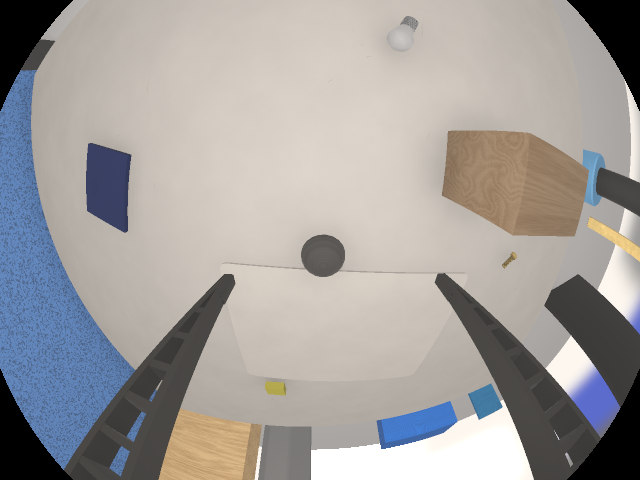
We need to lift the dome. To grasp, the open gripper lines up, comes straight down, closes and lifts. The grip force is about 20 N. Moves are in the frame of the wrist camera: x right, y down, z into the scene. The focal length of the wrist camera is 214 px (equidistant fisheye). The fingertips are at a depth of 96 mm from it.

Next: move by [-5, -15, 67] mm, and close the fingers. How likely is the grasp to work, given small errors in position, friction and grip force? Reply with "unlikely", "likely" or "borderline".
unlikely

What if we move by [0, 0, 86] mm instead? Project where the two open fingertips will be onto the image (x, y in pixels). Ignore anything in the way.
[273, 261] and [386, 261]

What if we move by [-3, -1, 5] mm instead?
[232, 274] and [425, 274]
